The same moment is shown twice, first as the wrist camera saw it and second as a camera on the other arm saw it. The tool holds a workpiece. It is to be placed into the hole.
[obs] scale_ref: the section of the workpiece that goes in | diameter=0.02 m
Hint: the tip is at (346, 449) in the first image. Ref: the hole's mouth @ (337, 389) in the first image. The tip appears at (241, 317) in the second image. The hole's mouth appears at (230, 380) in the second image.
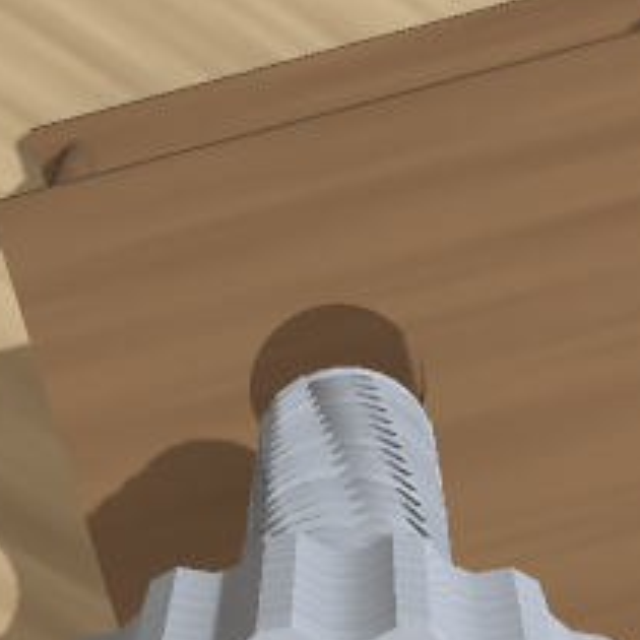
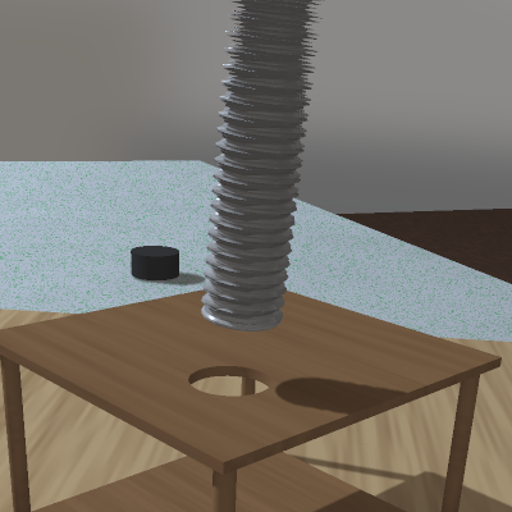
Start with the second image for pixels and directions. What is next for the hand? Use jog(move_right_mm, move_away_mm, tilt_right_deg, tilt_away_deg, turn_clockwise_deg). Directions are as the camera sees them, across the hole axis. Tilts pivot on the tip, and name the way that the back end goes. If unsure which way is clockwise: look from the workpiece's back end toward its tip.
jog(-2.2, -1.2, -4, 2, 0)

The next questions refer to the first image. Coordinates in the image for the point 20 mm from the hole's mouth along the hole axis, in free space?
(349, 438)

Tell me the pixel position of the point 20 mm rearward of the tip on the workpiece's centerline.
(346, 514)

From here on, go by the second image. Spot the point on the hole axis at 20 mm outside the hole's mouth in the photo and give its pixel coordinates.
(232, 301)

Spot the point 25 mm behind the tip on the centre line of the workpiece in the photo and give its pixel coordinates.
(252, 213)

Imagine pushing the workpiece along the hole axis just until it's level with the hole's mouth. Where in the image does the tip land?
(239, 378)

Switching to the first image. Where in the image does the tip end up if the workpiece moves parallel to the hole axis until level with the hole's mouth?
(337, 410)

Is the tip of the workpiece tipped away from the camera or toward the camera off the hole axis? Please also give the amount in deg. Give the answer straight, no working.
Toward, 1°

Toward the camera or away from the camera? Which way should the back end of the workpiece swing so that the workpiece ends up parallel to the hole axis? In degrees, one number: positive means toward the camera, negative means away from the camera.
1
